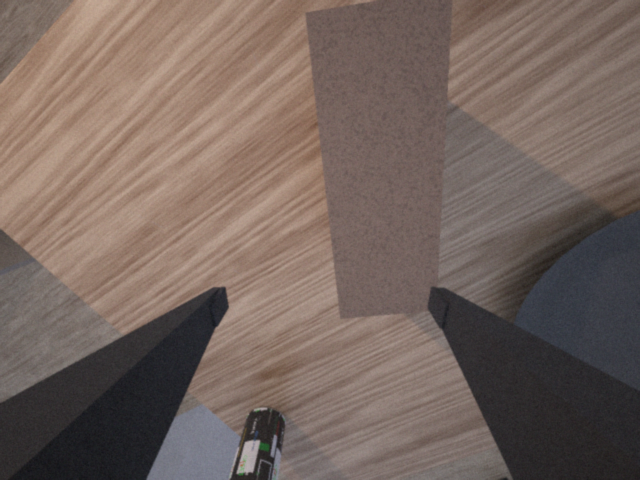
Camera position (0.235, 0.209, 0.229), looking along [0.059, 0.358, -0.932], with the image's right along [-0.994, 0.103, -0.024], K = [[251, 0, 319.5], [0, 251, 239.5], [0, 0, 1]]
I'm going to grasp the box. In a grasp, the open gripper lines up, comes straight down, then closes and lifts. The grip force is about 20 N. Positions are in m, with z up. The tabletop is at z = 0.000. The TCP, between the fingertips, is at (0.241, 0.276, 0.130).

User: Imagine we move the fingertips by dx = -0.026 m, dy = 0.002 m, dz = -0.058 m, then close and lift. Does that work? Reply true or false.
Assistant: true

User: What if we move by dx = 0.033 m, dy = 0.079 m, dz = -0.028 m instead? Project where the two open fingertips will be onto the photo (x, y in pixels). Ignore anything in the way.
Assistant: (223, 373) and (358, 374)

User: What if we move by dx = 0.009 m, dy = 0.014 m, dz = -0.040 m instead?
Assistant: (242, 281) and (388, 281)
